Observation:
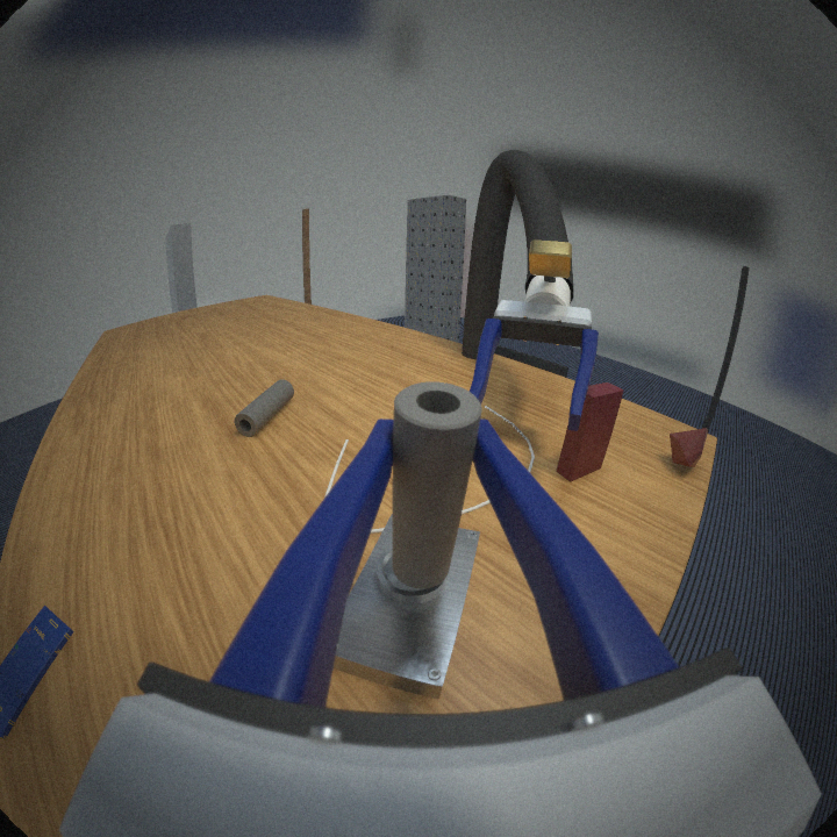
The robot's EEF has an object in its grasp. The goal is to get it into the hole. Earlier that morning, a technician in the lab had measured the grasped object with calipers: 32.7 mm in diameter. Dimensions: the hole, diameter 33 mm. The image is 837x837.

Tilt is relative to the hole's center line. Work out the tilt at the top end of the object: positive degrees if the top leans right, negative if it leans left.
+2°
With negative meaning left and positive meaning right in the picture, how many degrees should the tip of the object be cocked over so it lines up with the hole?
2°
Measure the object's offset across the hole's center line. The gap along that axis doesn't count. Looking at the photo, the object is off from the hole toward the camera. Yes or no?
Yes
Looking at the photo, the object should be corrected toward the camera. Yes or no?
No
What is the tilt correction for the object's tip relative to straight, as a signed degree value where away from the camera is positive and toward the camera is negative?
-7°
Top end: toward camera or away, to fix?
away
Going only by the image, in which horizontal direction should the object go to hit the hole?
Leftward
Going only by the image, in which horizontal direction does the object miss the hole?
Rightward
